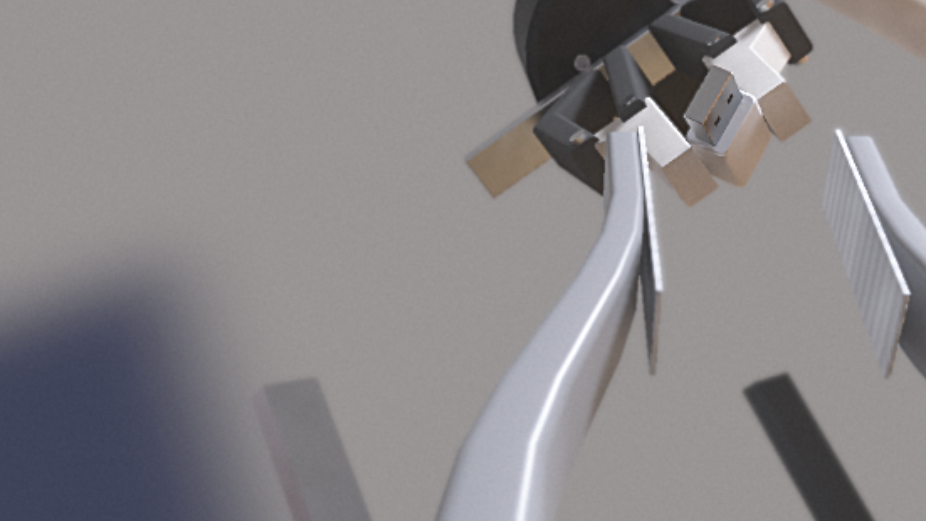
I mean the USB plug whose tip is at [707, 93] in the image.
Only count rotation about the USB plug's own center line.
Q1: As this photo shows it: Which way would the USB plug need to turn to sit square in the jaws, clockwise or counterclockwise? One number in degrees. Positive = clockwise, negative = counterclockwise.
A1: 27
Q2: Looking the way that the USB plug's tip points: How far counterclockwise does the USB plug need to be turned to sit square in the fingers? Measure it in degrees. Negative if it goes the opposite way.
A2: 27
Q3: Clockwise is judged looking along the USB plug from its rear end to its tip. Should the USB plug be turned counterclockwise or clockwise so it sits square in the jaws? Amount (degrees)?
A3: Counterclockwise, 27°
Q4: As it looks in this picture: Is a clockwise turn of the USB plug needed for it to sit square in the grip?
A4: Yes
